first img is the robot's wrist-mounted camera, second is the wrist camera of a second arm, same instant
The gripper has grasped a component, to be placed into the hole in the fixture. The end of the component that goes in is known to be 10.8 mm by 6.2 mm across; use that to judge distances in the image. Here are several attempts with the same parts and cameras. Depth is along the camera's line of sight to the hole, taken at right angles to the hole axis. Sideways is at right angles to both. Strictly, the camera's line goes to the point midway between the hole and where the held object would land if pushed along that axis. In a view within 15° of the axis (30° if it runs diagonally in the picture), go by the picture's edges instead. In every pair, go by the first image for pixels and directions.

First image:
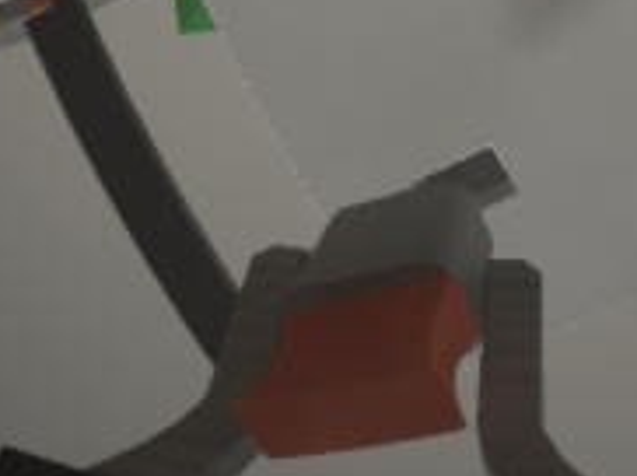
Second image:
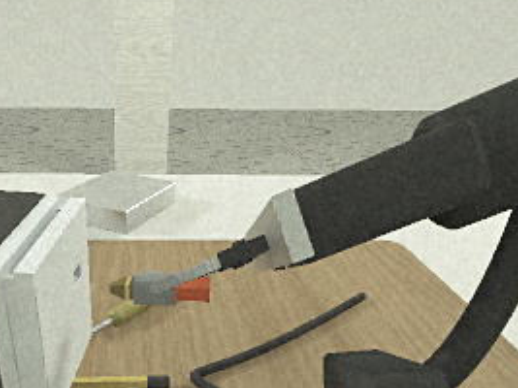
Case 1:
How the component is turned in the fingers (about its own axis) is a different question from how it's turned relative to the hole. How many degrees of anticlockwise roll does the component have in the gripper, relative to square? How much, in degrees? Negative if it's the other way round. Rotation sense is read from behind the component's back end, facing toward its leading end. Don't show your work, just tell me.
20
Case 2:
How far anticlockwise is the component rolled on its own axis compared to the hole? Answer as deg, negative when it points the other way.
-8
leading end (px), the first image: [425, 195]
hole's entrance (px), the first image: [464, 187]
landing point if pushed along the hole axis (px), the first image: [442, 158]

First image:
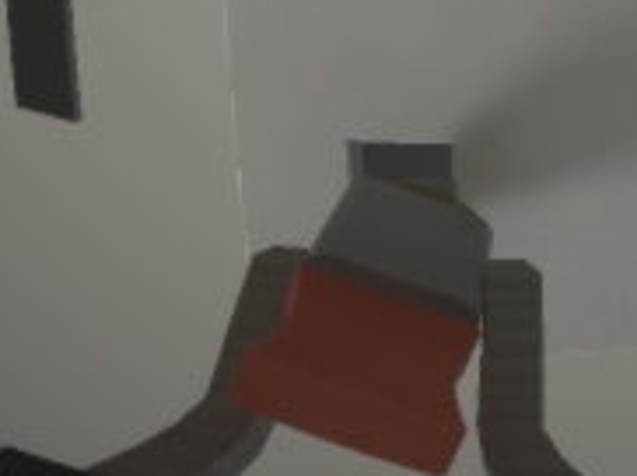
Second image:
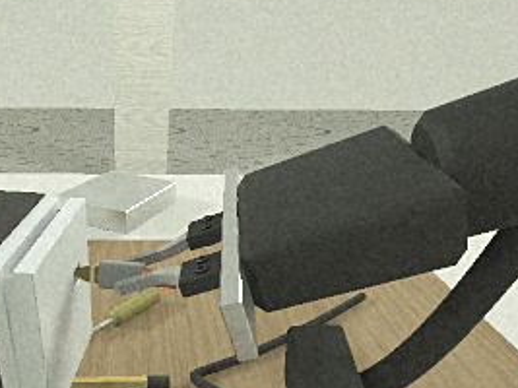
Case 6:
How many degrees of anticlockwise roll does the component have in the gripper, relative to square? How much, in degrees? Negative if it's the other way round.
-20
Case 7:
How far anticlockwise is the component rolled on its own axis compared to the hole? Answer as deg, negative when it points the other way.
-20
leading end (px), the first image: [425, 195]
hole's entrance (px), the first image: [400, 171]
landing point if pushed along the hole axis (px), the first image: [426, 195]

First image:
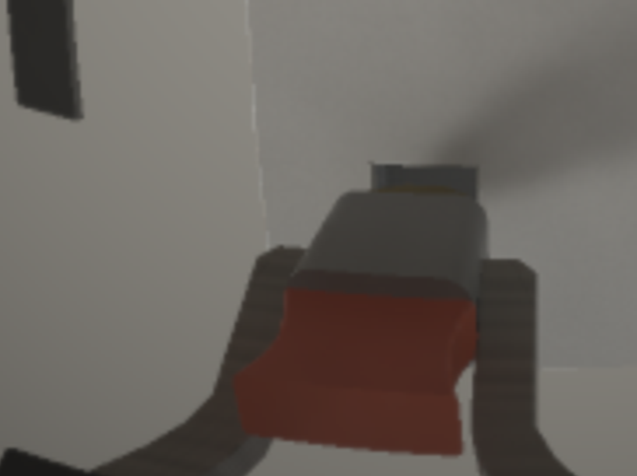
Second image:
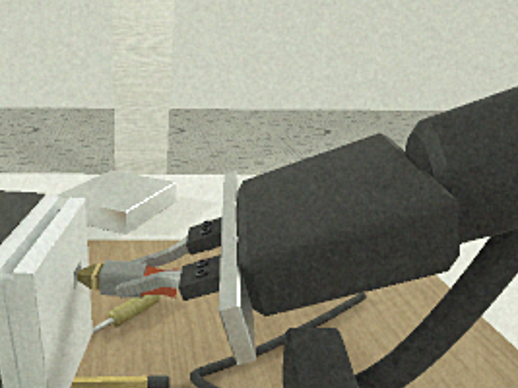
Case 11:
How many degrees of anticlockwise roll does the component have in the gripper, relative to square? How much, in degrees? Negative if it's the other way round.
0
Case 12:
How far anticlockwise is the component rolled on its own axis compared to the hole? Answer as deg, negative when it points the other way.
0
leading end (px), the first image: [425, 195]
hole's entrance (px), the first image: [425, 194]
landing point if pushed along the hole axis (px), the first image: [425, 194]

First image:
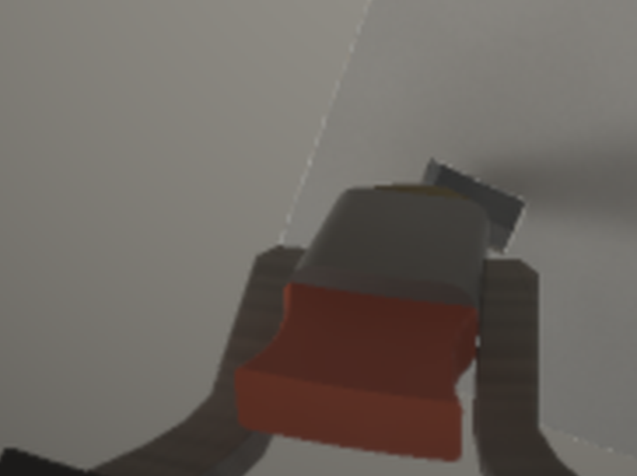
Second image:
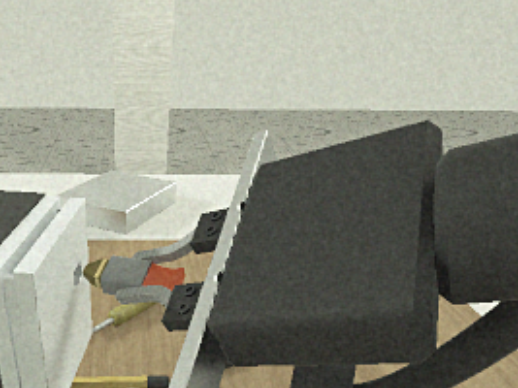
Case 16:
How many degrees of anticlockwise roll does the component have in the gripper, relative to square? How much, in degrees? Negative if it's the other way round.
-5
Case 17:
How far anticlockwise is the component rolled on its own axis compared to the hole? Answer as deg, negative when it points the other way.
17
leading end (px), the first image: [425, 195]
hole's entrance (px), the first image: [468, 207]
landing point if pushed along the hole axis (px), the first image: [431, 189]
